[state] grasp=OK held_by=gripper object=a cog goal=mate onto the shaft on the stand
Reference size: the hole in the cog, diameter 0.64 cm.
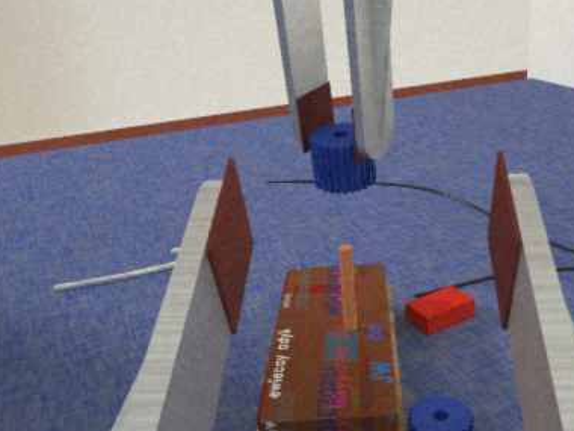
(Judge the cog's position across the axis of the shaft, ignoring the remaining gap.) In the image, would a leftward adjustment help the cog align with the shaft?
Yes
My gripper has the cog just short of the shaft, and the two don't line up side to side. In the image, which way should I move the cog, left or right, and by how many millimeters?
Left, 2 mm
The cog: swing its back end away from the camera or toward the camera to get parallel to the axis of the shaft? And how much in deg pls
away, 8°
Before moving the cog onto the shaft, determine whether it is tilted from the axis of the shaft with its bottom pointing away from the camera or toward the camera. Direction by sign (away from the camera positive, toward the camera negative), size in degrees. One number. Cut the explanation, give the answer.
8
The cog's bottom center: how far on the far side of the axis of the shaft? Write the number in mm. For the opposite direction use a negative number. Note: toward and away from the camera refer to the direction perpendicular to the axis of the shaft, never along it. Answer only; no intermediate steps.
-2
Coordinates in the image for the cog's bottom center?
(345, 179)
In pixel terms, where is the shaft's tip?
(345, 247)
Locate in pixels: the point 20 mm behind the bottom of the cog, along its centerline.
(341, 135)
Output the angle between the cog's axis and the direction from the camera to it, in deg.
63°
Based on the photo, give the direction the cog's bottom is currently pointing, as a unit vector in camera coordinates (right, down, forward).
[0.07, 0.85, 0.53]
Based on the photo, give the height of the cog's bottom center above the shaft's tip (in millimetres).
32 mm
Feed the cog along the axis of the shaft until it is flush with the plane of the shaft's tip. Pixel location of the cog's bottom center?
(350, 248)
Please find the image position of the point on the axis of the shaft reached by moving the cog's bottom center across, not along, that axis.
(340, 178)
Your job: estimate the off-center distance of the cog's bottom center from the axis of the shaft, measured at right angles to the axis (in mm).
3 mm
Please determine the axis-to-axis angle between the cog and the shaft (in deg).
8°
